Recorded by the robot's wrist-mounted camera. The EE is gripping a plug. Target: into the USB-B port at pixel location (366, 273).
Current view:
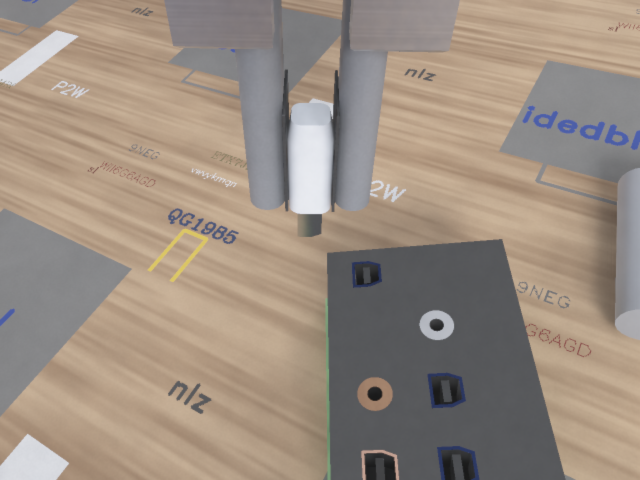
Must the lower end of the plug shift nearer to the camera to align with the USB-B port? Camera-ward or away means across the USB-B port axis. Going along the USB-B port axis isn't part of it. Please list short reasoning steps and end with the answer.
Tip at (309, 227), USB-B port at (366, 273)
Gap along the axis ≈ 19.2 mm
Pushed straight in, it lands at (317, 263)
Its miss has a component of 17.9 px further from the camera
Scale that way ≈ 2.42 px/mm
Offset = 17.9 / 2.42 = 7.4 mm
Answer: yes
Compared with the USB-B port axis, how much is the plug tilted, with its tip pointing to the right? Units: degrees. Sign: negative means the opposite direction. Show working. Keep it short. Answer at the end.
Tip at (309, 227)
30 mm back along its center line: (310, 154)
If it were straight, that would be at (294, 157)
The difference has a component of 16.1 px to the right
At about 3.66 px/mm, that's 16.1 / 3.66 = 4.4 mm
Its top leans asin(4.4 / 30) = 8° that way, so its tip points to the left
Answer: -8
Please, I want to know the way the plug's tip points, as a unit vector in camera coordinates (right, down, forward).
[-0.02, 0.65, 0.76]
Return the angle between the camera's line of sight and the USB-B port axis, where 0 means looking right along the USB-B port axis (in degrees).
35
